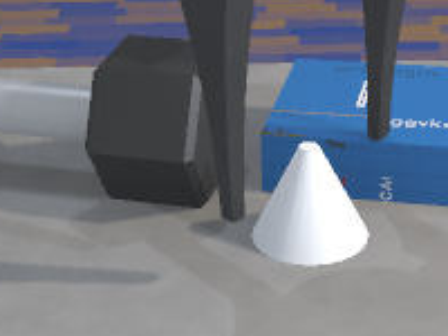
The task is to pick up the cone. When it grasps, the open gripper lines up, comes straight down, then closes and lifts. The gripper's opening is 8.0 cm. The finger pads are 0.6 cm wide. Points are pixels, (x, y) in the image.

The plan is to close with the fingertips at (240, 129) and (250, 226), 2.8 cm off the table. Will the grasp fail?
Yes.
